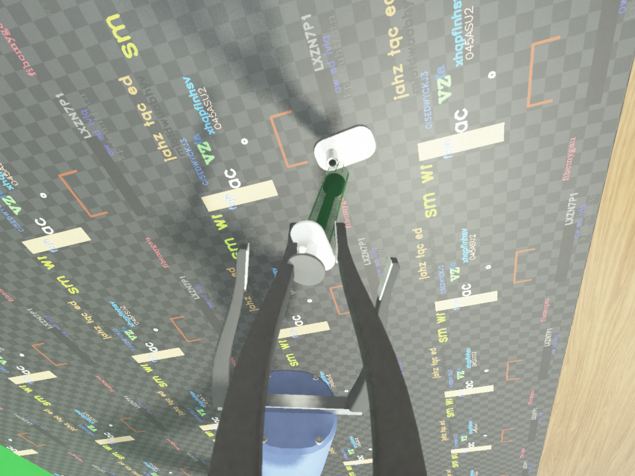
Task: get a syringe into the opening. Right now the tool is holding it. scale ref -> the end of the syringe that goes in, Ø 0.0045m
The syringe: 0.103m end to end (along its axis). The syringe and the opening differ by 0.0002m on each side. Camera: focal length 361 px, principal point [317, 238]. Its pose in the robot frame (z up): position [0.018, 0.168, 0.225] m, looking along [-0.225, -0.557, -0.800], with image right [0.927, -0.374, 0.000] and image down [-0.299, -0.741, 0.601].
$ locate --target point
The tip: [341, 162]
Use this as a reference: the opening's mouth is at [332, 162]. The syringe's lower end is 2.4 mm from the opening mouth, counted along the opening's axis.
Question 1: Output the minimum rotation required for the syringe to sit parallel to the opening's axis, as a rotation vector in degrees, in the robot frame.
[5, 10, 0]
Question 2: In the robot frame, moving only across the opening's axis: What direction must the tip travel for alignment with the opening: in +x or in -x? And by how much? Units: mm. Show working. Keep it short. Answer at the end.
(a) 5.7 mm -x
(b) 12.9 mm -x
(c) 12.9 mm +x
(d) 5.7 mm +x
Move right ≈ -5.7 mm, along [0.97, -0.26, 0.00]
Move away from the camera ≈ 0.5 mm, along [-0.26, -0.97, 0.00]
x: -5.7 × 0.97 + 0.5 × -0.26 = -5.7 mm
=> a
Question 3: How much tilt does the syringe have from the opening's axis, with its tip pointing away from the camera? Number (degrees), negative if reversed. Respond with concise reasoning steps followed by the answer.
Tip at [341, 162]
50 mm back along its center line: [328, 203]
If it were straight, that would be at [346, 205]
The difference has a component of 3.1 px towards the camera
At about 1.67 px/mm, that's 3.1 / 1.67 = 1.9 mm
Its tail end leans asin(1.9 / 50) = 2° that way, so its tip points away from the camera
=> 2
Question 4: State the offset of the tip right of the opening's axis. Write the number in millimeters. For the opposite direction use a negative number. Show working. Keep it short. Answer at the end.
Tip at [341, 162], opening at [332, 162]
Gap along the axis ≈ 2.4 mm
Pushed straight in, it lands at [341, 161]
Its miss has a component of 9.1 px right
Scale that way ≈ 1.6 px/mm
Offset = 9.1 / 1.6 = 5.7 mm
=> 5.7
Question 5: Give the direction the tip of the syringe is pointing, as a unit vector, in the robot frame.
[0.17, -0.08, -0.98]
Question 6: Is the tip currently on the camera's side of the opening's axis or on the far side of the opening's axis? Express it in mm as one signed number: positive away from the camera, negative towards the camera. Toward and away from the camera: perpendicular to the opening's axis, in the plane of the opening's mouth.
-0.5
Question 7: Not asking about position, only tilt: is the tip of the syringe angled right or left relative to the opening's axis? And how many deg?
right, 11°
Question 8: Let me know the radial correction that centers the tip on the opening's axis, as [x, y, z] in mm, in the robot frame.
[-5.6, 1.0, 0.0]
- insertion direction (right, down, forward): [0.00, -0.60, 0.80]
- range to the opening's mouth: 23.2 cm
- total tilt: 11°
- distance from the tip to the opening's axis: 5.7 mm
